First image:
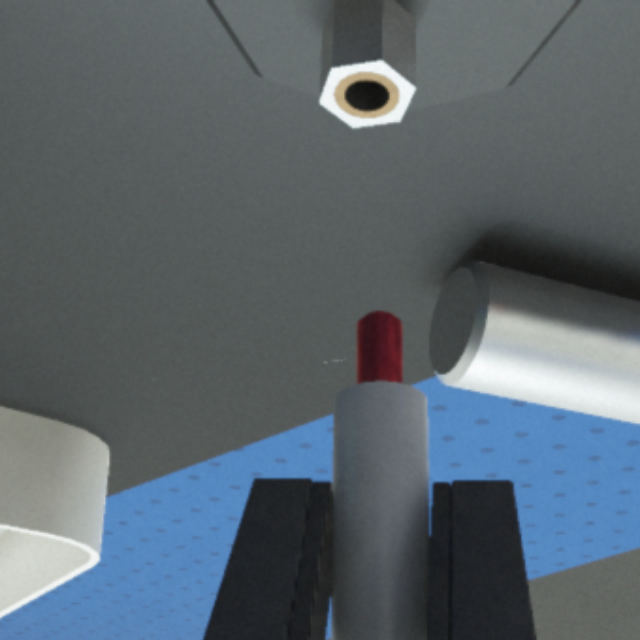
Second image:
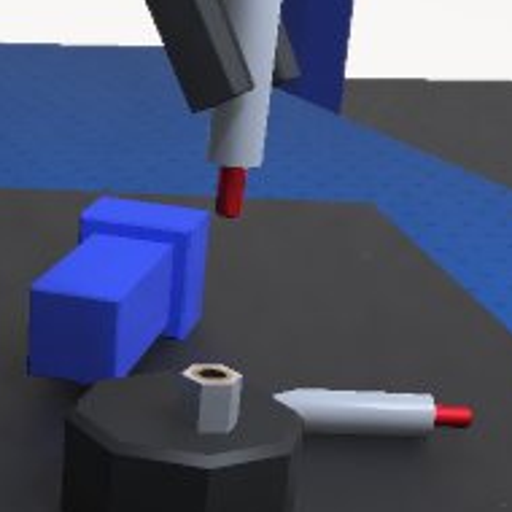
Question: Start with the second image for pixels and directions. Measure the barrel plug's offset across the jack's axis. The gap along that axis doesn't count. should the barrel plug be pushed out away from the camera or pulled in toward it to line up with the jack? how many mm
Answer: pulled in toward the camera, 2.5 mm
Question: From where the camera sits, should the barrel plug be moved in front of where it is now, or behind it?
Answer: in front
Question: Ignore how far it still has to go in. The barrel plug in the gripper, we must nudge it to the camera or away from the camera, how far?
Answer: To the camera, 2.5 mm.
